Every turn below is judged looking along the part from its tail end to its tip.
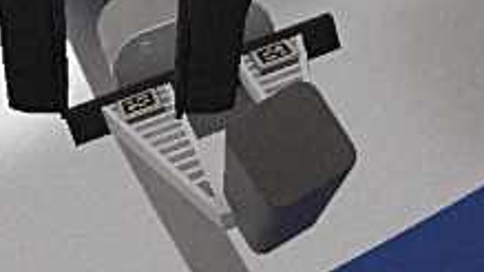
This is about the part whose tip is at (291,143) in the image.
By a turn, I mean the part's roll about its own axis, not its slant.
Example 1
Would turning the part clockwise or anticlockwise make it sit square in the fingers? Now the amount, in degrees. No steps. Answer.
10° anticlockwise

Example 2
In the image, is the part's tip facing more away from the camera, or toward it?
Toward
